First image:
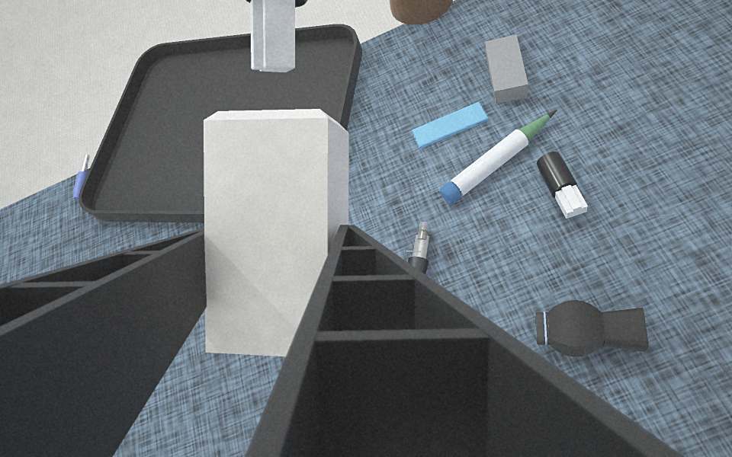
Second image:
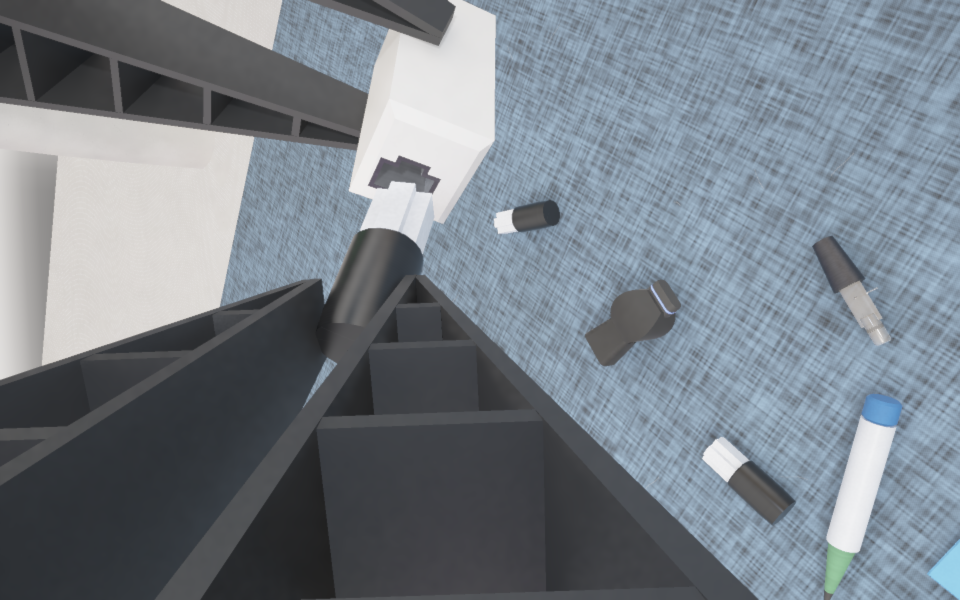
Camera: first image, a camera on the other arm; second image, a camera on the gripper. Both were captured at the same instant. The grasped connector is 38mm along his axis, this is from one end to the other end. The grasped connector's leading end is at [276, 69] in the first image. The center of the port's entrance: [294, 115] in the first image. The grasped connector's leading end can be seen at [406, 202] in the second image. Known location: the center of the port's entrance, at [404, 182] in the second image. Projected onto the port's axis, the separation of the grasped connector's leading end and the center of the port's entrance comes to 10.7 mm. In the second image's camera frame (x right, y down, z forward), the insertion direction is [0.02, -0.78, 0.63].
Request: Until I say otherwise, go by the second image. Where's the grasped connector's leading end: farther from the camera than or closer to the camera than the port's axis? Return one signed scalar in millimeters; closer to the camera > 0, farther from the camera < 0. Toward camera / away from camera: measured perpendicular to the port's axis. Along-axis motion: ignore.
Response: +4.2

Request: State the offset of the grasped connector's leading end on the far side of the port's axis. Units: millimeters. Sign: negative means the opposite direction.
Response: -4.2

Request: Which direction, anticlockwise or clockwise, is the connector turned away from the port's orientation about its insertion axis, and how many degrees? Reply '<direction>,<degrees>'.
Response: anticlockwise,27

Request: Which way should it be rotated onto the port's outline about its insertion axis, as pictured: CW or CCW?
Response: CW

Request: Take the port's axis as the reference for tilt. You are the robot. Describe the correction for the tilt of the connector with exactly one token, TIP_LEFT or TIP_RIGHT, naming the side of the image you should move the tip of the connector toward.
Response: TIP_LEFT

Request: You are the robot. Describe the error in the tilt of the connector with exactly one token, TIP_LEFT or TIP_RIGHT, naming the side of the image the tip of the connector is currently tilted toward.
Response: TIP_RIGHT
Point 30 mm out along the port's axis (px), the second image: [390, 284]
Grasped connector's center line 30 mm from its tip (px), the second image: [366, 310]
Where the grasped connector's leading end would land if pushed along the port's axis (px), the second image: [410, 168]
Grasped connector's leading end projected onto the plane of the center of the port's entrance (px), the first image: [276, 115]

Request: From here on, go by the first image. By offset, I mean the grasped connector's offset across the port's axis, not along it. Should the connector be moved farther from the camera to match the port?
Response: No

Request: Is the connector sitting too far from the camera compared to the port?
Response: Yes
